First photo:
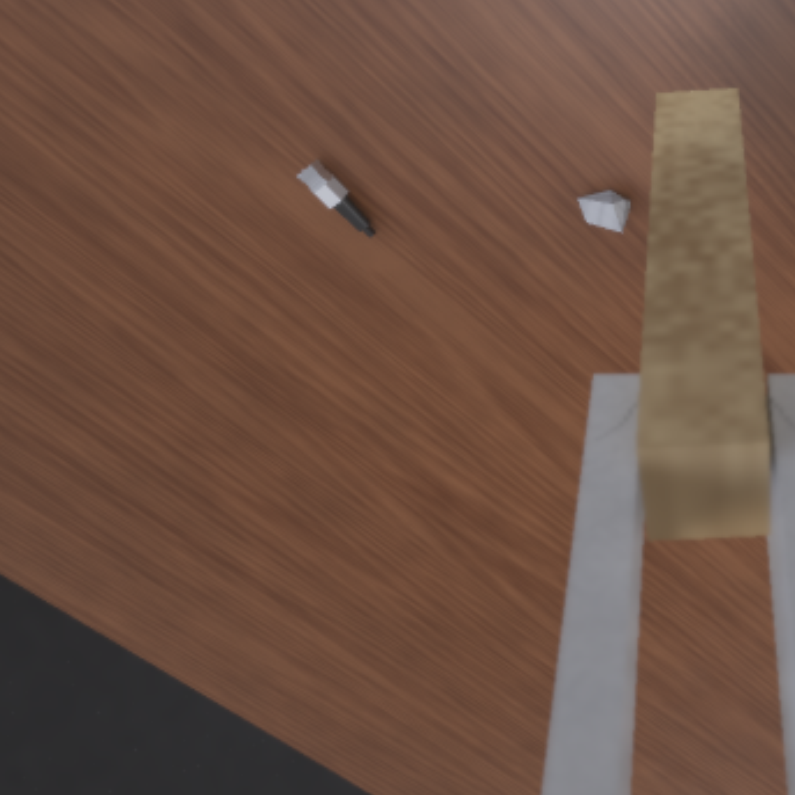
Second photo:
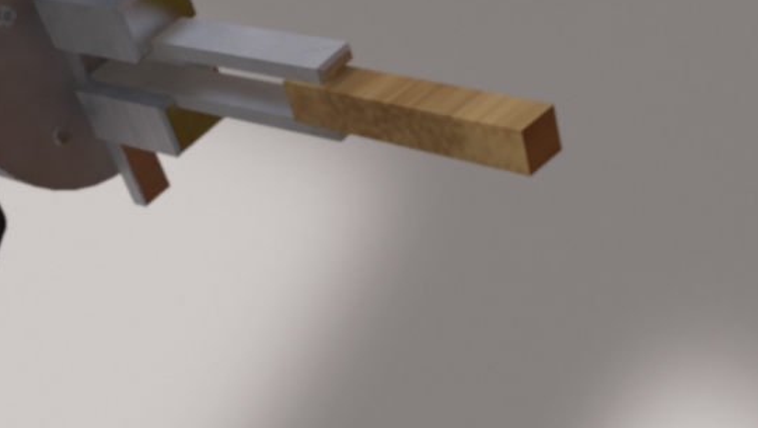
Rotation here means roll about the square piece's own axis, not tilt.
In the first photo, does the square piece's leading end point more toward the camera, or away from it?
Away

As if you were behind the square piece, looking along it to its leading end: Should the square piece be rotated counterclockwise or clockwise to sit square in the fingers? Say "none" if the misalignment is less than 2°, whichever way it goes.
Clockwise
